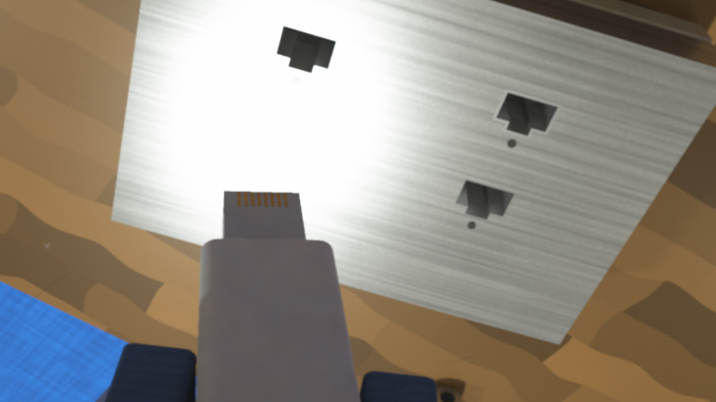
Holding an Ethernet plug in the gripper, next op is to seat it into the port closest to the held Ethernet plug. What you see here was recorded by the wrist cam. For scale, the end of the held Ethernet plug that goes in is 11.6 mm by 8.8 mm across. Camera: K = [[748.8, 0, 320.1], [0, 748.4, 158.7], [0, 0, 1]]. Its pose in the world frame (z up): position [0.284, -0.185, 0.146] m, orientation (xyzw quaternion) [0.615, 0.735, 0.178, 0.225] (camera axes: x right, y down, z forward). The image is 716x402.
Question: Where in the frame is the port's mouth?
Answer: (306, 47)
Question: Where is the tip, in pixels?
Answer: (260, 207)
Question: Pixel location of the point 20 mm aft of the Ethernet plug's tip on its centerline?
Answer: (266, 301)
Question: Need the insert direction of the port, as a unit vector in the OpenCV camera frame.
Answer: [0.11, -0.54, 0.84]
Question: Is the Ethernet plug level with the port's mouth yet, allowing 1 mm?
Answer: No
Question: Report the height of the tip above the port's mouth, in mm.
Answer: 61
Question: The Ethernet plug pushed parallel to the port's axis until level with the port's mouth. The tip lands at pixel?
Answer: (309, 45)
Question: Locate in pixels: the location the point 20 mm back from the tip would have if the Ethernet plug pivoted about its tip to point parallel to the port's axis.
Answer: (233, 296)
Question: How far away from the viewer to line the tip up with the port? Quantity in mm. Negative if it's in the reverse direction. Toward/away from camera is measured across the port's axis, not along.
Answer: +1
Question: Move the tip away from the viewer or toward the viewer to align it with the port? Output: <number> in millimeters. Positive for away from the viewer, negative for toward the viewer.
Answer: +1
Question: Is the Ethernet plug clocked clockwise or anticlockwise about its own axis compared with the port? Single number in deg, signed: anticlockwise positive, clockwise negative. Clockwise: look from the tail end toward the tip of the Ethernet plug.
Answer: +8
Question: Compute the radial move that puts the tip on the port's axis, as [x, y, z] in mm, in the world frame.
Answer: [0.6, -0.6, 0.0]
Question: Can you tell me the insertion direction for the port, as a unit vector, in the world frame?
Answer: [0.00, 0.00, -1.00]
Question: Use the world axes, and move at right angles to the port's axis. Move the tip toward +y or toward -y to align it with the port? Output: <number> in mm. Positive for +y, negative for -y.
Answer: -1
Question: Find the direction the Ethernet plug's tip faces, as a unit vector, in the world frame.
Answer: [-0.01, -0.22, -0.97]
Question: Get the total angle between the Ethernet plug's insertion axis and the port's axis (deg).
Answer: 13
